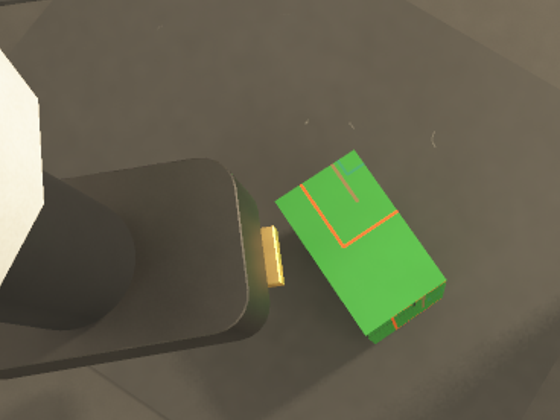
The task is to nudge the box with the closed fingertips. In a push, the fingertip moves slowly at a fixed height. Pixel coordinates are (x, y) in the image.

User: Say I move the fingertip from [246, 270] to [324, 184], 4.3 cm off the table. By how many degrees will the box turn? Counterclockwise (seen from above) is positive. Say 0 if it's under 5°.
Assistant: -41
